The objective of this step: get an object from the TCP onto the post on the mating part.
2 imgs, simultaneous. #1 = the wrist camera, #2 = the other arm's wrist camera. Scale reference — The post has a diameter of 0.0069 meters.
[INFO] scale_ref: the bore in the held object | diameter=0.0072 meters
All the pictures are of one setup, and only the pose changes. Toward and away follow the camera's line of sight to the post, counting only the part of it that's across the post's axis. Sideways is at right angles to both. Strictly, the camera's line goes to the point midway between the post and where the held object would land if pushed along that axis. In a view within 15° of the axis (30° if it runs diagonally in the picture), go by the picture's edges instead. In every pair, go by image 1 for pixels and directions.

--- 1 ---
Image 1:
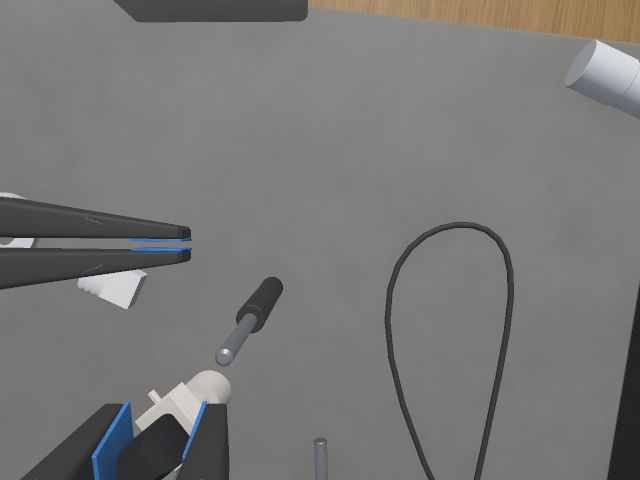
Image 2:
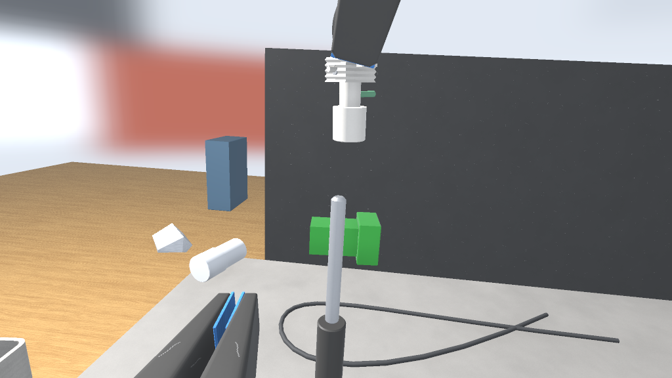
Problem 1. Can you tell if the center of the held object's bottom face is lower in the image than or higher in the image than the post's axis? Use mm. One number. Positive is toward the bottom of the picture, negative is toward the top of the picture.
3
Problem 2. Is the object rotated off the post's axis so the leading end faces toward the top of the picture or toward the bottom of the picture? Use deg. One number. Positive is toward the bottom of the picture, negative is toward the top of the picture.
2.2
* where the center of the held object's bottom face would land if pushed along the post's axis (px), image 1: [226, 366]

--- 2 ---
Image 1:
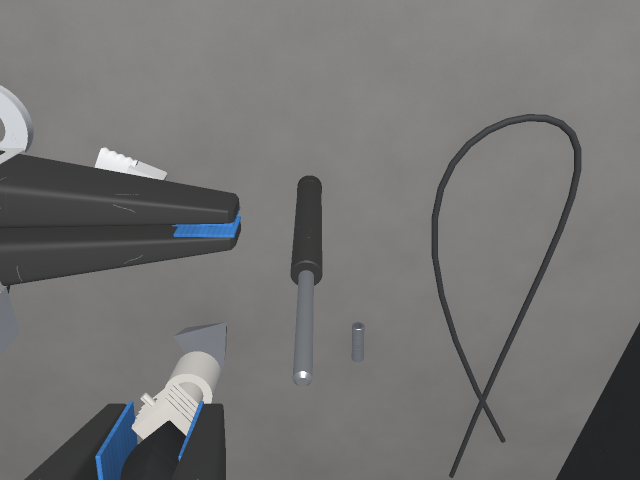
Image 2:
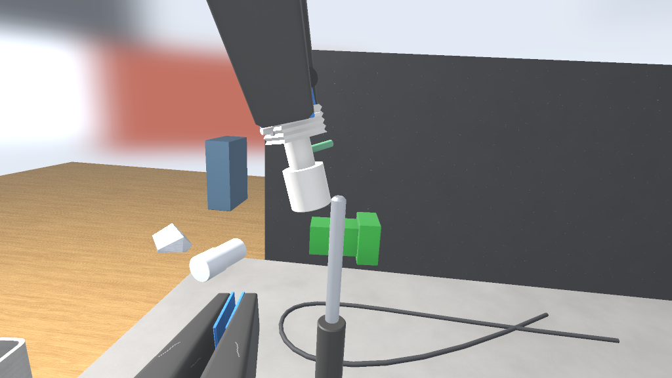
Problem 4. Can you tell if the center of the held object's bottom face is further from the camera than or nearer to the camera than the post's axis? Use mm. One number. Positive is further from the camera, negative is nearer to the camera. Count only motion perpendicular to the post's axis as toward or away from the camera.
-5
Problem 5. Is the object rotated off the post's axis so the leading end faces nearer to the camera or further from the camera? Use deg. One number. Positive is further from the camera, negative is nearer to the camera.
14.3
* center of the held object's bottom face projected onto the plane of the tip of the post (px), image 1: [201, 358]

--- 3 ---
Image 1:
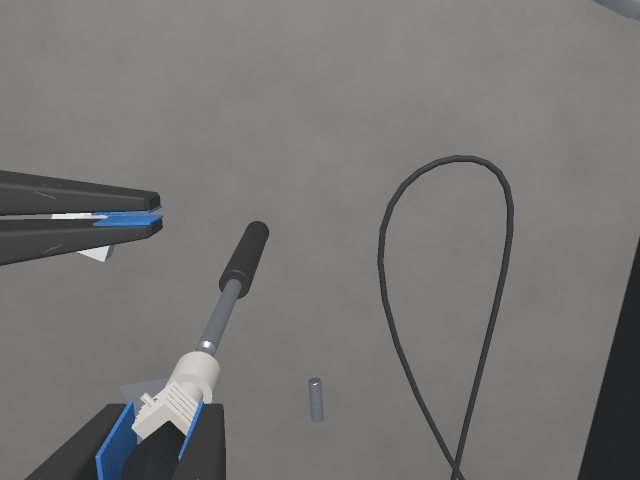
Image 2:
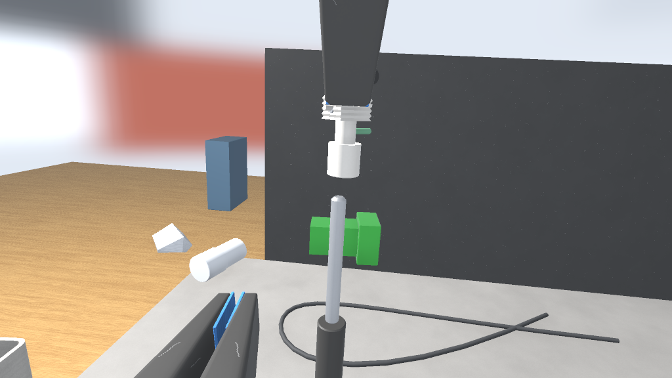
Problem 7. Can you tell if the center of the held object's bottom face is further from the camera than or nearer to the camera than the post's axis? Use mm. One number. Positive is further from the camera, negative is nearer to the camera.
1
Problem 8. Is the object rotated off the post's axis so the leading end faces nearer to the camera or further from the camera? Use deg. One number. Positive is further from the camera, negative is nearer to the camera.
0.0
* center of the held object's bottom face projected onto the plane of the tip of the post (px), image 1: [205, 355]
